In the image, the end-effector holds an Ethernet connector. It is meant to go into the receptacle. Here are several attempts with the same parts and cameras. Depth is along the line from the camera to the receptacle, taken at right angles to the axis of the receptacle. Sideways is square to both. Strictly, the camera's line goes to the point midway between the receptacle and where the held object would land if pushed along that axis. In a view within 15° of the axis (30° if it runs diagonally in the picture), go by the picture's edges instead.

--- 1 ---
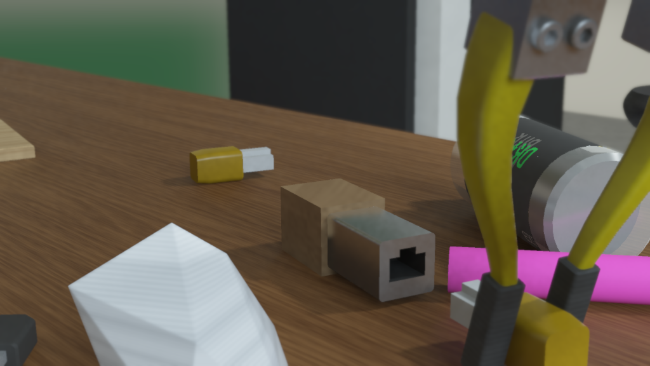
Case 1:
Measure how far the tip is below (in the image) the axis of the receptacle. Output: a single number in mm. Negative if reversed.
0.0

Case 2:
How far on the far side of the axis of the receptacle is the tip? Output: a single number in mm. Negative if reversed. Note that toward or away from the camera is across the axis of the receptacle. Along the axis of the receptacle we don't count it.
0.0

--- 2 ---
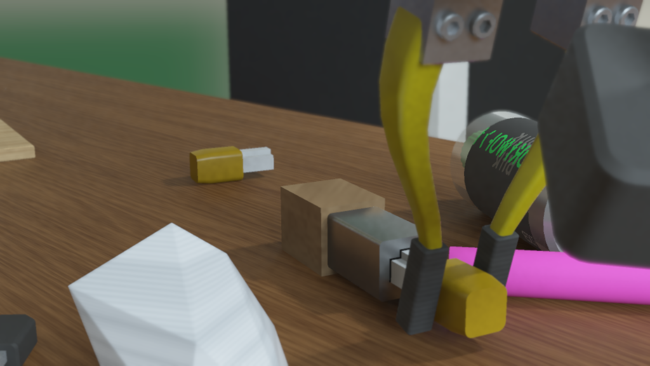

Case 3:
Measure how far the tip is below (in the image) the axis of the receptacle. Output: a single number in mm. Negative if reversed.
0.1

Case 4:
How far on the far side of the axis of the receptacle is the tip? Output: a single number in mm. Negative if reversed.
0.2

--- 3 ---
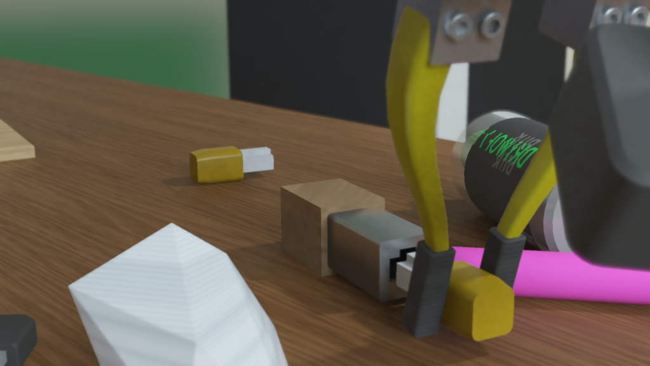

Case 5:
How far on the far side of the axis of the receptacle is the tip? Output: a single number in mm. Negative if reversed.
0.2

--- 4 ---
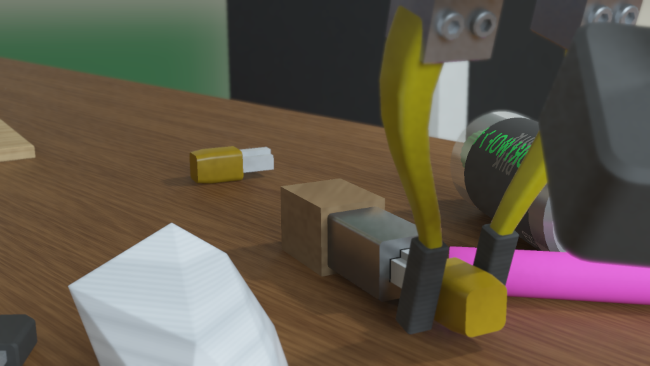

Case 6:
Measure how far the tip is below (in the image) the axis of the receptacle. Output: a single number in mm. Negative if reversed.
0.0

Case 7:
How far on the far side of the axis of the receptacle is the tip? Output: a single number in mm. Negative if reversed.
0.0

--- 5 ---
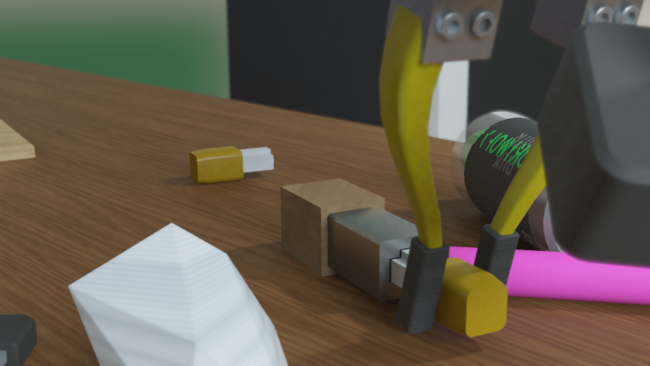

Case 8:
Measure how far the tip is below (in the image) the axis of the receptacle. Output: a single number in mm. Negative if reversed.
-0.1

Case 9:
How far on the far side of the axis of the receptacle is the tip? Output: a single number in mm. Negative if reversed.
-0.1

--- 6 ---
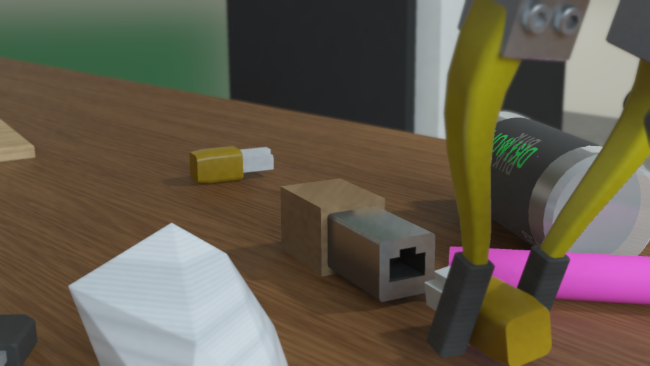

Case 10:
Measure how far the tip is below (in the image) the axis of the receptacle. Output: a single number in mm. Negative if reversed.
0.0

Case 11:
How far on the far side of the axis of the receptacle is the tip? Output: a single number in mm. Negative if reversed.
0.1

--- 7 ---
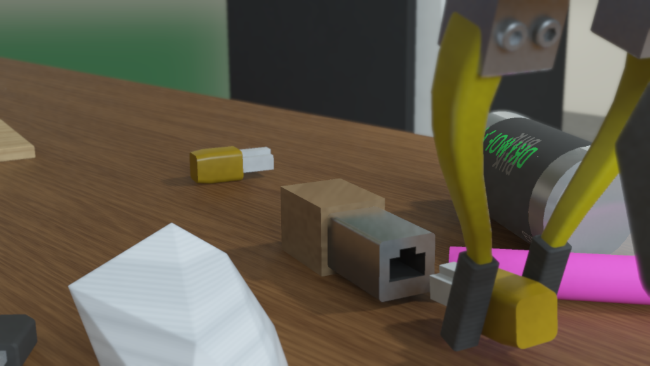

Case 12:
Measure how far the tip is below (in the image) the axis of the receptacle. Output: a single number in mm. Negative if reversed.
-1.5

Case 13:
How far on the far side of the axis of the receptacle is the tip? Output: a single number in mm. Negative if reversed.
3.1

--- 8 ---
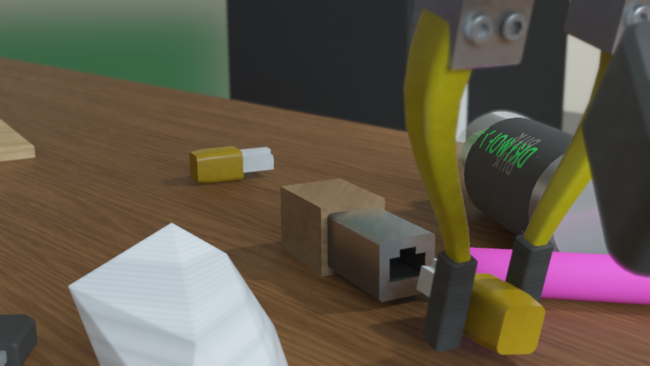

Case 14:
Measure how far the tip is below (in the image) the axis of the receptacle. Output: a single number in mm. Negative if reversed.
-1.2

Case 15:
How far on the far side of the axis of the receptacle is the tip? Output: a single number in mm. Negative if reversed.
1.0
